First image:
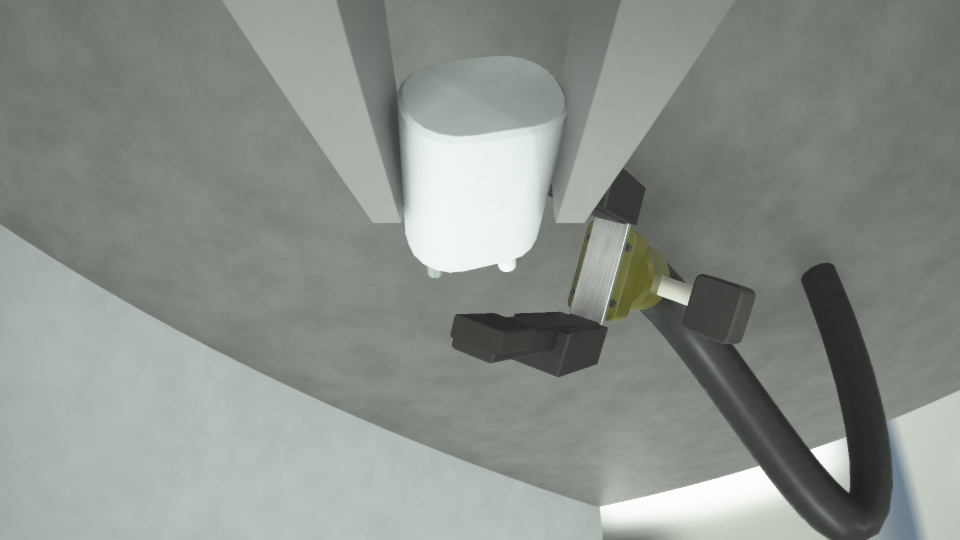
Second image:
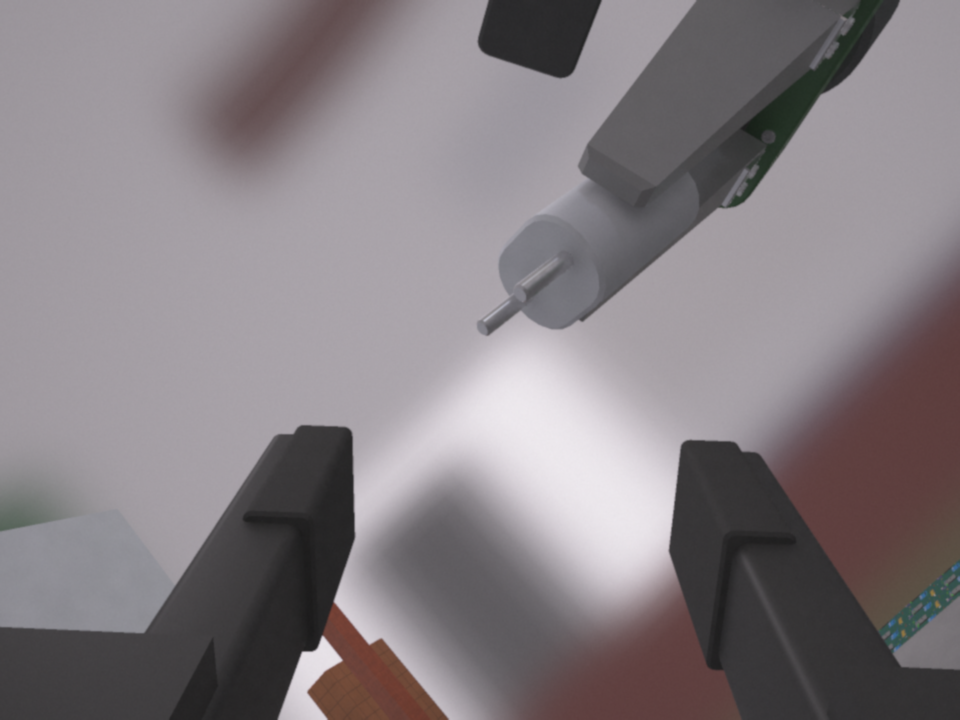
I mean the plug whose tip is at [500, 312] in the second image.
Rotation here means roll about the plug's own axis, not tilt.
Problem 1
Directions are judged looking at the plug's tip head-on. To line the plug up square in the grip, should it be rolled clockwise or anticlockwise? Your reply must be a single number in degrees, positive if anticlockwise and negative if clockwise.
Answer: 18
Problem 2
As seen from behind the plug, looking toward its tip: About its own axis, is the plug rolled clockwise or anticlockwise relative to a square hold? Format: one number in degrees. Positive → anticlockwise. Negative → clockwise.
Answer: 18
